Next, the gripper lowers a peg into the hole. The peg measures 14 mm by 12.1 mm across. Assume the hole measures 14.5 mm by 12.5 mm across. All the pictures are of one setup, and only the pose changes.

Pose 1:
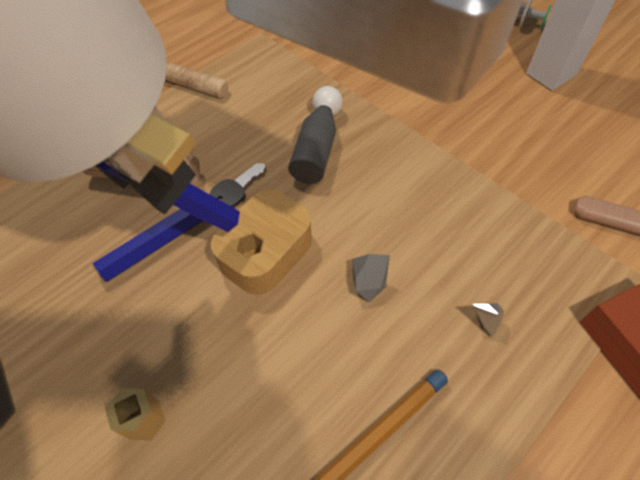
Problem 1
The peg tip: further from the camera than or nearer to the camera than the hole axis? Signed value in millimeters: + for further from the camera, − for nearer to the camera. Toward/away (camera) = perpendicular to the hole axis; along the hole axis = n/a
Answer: 7

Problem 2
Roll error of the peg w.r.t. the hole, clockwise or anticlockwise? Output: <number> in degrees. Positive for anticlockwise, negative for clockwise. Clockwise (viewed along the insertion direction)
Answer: 0
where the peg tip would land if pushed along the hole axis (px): (235, 236)

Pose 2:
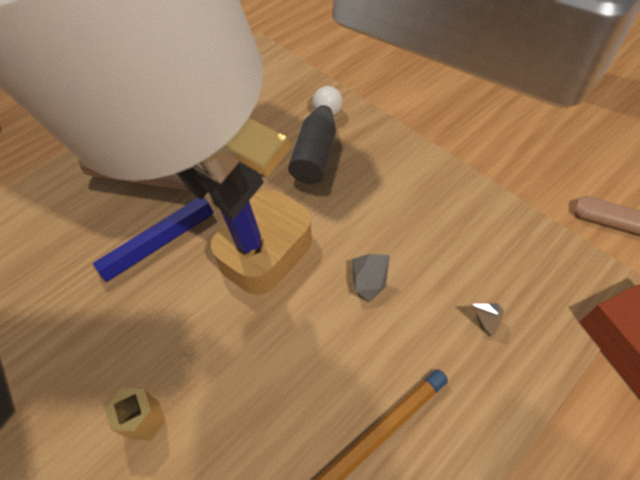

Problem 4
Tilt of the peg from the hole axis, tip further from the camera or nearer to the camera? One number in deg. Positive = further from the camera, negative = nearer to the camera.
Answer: -2

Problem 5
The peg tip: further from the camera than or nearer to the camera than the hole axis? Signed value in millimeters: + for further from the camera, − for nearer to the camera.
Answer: 0

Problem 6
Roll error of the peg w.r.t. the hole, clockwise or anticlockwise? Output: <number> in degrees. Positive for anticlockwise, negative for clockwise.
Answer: 0
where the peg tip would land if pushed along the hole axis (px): (249, 244)

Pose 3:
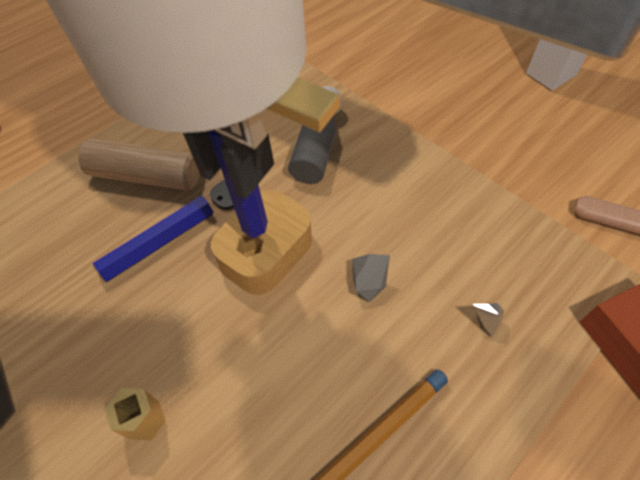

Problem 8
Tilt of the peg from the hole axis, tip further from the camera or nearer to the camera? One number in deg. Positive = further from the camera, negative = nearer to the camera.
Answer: -1

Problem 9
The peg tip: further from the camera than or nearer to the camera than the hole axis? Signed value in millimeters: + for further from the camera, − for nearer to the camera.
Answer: 4

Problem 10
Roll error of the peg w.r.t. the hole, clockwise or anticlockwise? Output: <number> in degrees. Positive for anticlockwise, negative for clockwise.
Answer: 0
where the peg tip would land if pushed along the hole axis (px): (257, 236)

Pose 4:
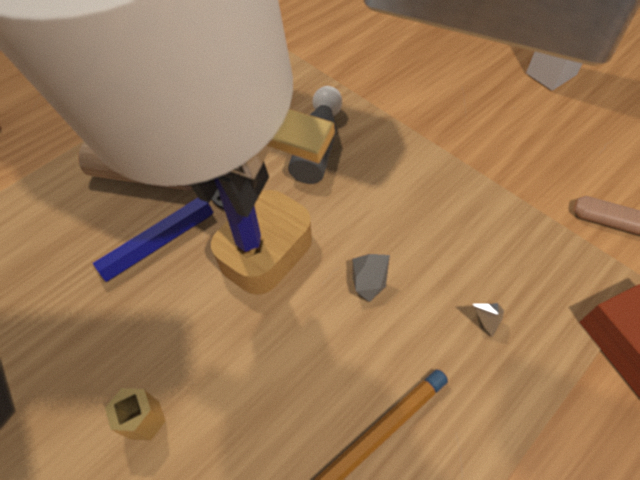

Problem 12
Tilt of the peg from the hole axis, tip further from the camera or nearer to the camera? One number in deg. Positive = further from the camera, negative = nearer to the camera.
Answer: 0

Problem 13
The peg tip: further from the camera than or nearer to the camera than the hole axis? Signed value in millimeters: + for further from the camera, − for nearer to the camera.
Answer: 0

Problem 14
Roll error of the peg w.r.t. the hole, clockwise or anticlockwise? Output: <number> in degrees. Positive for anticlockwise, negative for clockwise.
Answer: 0
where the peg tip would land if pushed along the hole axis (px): (249, 244)

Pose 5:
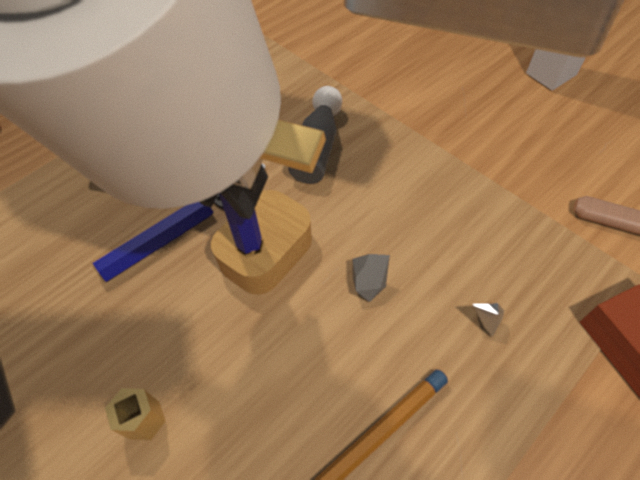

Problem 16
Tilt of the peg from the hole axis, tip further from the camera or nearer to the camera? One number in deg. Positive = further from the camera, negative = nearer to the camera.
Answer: 0

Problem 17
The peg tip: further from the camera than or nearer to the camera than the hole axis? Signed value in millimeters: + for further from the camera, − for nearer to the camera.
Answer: 0

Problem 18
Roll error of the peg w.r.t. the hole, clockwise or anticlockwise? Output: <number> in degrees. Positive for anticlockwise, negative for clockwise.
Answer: 0
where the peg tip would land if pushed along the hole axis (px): (249, 244)

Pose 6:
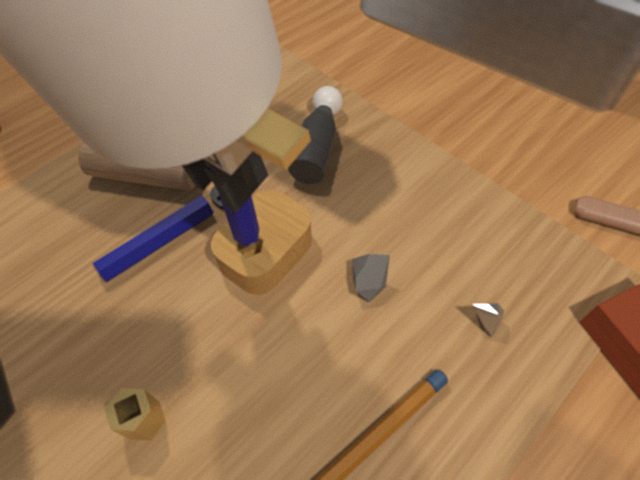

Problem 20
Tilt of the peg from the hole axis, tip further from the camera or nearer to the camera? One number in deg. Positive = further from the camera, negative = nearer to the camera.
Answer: 0

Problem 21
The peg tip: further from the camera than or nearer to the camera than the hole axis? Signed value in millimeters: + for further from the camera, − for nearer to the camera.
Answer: 0

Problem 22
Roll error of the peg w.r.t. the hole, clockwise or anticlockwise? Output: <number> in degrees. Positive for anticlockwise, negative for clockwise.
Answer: 4
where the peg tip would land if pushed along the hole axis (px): (249, 244)

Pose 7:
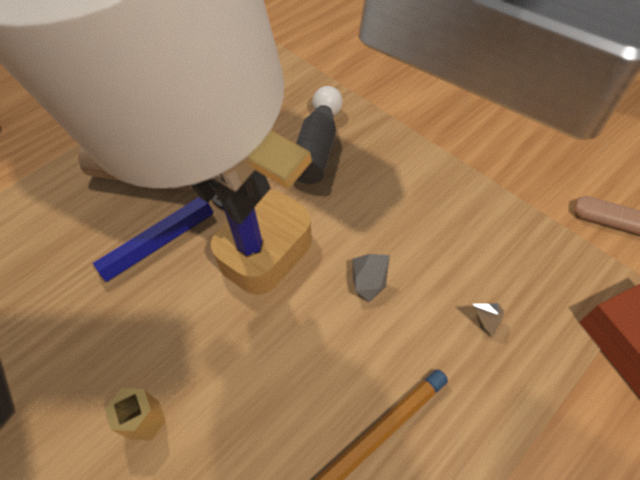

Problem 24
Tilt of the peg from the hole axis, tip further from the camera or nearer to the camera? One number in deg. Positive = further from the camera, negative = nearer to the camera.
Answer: 0

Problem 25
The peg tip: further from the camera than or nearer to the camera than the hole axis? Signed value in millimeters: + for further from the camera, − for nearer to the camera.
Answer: 0

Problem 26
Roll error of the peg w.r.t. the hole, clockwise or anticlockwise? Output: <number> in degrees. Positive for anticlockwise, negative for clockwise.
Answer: 0
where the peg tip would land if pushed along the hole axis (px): (249, 244)
